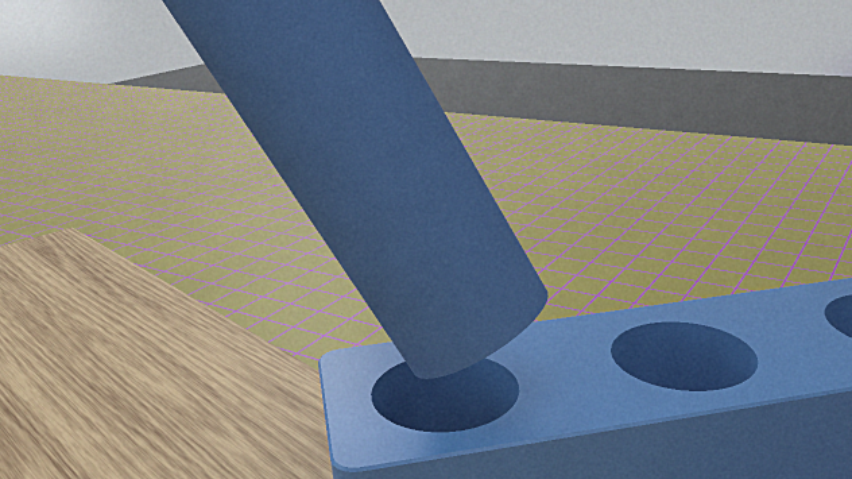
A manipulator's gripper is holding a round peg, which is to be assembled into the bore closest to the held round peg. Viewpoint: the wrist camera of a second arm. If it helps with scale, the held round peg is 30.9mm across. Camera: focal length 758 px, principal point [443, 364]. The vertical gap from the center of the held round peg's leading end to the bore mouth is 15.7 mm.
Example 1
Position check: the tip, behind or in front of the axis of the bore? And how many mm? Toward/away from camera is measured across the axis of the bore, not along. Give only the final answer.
in front, 3.7 mm

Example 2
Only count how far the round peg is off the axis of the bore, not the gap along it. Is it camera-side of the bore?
Yes.
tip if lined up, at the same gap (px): [441, 323]
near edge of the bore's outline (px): [445, 432]
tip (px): [478, 330]

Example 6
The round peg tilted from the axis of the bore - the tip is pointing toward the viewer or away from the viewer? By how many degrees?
toward, 8°

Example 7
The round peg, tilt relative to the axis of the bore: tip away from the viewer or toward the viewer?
toward
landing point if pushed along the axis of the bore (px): [480, 397]
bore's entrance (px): [445, 389]
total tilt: 29°
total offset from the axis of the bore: 8.3 mm
